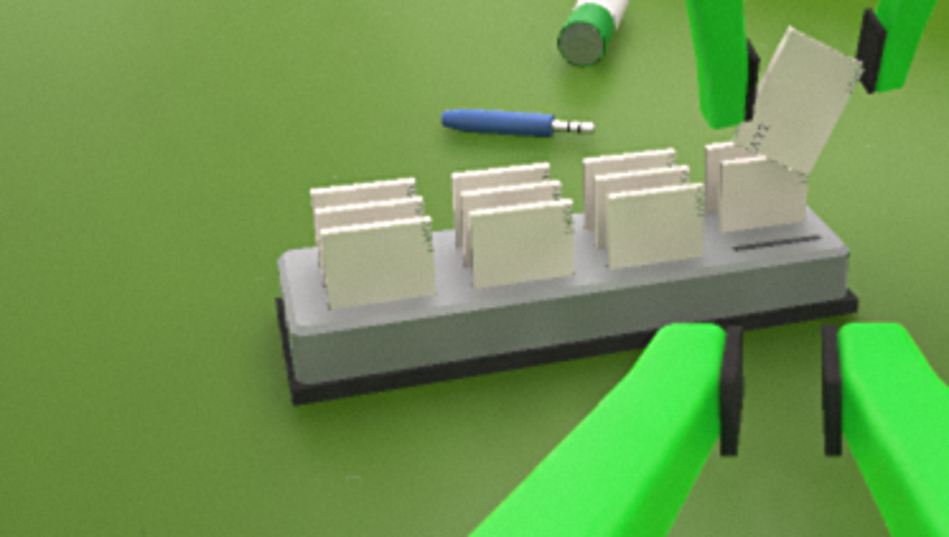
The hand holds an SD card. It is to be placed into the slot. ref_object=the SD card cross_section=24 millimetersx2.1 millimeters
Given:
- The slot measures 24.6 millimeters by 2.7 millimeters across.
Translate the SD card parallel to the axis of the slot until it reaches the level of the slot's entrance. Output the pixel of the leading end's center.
(766, 230)
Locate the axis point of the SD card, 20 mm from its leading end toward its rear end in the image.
(805, 89)
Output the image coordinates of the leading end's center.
(769, 159)
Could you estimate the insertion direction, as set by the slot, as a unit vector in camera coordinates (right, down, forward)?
[-0.04, 0.90, 0.44]
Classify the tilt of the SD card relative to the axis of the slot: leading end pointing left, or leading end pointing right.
Left
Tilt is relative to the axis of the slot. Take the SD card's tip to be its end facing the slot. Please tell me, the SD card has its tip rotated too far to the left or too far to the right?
Too far to the left.
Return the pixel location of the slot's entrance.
(778, 243)
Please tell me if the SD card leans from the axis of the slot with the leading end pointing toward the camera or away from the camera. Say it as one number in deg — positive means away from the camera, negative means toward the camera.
-16
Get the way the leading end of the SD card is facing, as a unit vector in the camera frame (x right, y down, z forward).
[-0.46, 0.87, 0.17]
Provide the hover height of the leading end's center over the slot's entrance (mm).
20 mm
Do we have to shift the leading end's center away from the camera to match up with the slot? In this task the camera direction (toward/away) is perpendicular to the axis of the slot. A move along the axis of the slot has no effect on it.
No
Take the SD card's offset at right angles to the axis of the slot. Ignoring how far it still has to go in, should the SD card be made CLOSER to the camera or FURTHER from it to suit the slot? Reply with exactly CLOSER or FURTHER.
CLOSER
